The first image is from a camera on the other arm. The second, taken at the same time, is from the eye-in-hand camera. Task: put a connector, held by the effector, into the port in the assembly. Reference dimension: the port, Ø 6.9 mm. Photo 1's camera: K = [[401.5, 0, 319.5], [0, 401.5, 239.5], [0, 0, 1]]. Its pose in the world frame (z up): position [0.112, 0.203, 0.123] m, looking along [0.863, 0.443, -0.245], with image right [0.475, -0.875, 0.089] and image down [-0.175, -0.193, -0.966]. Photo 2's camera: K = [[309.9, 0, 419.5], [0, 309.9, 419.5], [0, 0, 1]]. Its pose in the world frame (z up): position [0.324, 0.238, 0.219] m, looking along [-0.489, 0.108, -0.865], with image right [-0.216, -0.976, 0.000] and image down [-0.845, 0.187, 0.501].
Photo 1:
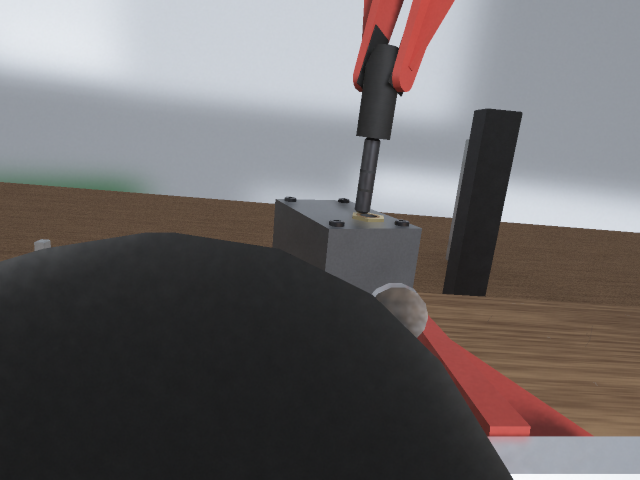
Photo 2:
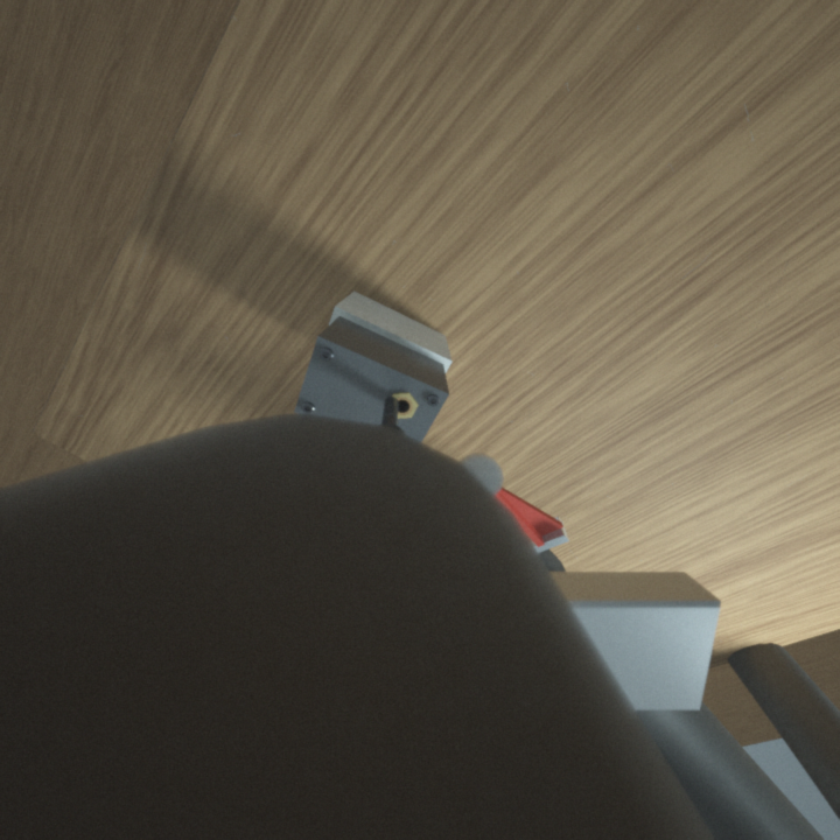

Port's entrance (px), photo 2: [402, 406]
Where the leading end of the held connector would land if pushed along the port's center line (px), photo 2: [391, 401]

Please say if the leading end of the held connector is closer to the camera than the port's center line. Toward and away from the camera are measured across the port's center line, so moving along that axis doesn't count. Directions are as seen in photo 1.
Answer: No
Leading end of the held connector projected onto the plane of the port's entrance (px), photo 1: [361, 213]
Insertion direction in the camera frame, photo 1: [-0.09, 0.97, 0.24]
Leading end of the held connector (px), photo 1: [361, 212]
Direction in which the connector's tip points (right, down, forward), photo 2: [-0.04, -0.50, 0.86]
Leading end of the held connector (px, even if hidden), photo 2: [391, 402]

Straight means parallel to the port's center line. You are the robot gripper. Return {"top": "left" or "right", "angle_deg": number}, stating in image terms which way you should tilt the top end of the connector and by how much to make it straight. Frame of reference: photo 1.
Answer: {"top": "left", "angle_deg": 1.8}

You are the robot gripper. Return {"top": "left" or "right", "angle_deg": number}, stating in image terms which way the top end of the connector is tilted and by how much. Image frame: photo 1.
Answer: {"top": "right", "angle_deg": 1.8}
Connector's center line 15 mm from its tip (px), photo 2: [390, 418]

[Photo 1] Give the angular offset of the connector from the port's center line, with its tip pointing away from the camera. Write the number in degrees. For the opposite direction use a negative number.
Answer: +1.2
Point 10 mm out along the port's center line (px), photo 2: [401, 417]
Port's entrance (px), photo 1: [368, 215]
